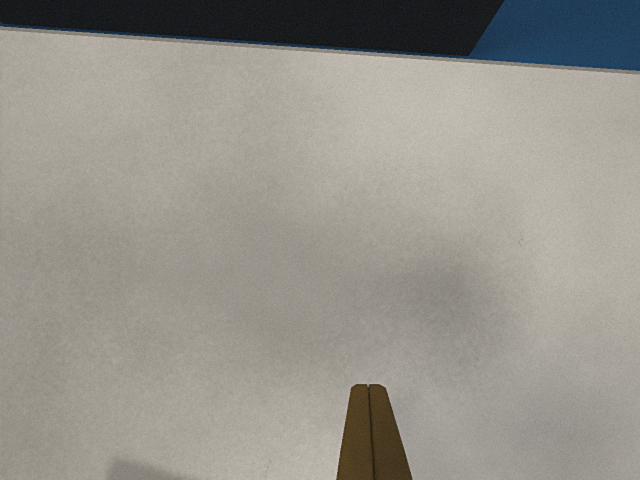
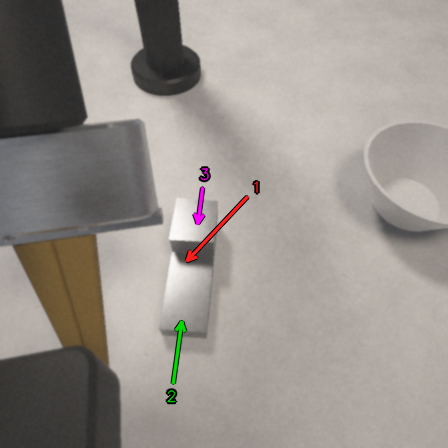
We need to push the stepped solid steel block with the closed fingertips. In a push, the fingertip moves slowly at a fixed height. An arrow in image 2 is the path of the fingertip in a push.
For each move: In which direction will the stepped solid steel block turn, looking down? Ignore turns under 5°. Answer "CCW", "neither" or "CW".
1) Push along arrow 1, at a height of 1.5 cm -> CCW
